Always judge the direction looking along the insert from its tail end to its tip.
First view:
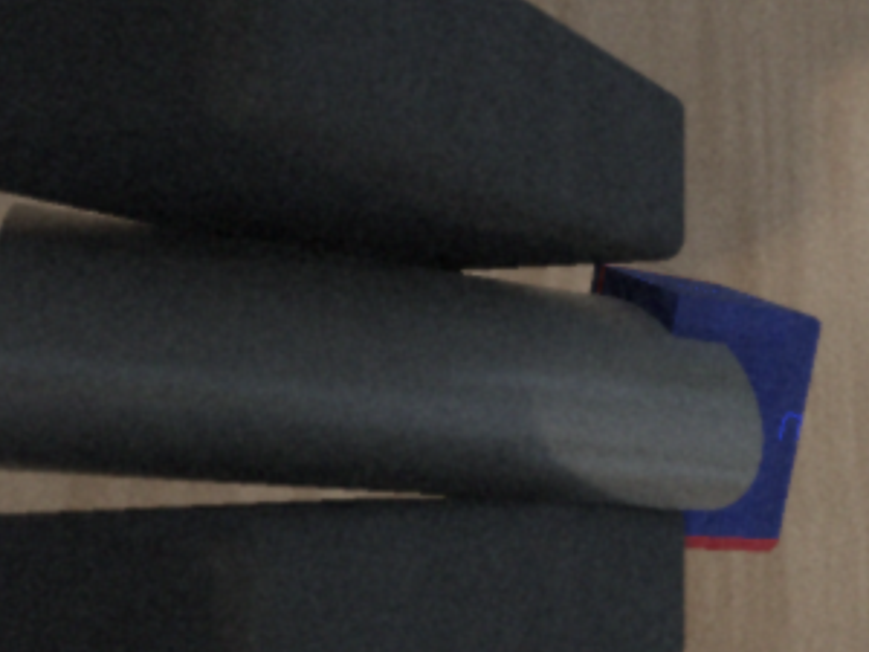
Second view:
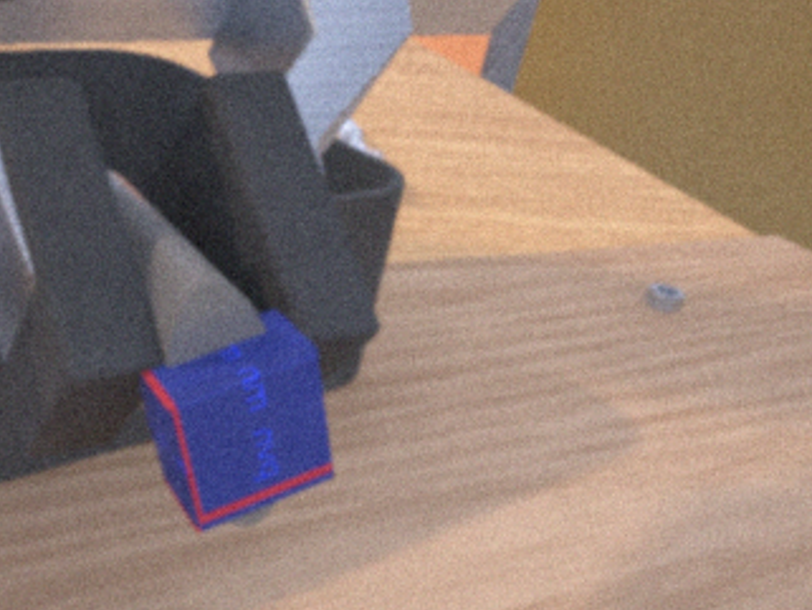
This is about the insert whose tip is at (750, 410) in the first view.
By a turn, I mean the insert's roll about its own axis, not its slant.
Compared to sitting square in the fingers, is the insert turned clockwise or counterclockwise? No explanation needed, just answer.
Clockwise

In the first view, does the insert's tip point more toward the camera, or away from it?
Away

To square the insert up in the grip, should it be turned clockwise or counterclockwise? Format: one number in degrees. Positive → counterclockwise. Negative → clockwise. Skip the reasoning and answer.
15
